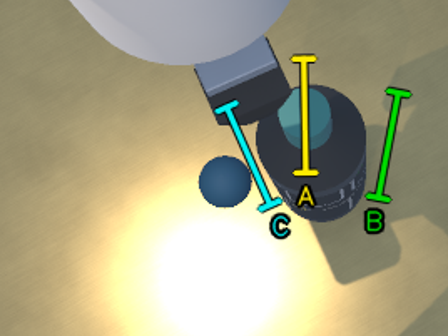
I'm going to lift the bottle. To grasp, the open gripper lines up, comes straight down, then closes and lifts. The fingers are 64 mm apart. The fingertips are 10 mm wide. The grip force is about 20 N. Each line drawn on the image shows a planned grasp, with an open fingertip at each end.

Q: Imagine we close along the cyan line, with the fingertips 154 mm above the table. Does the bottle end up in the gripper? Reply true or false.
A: false
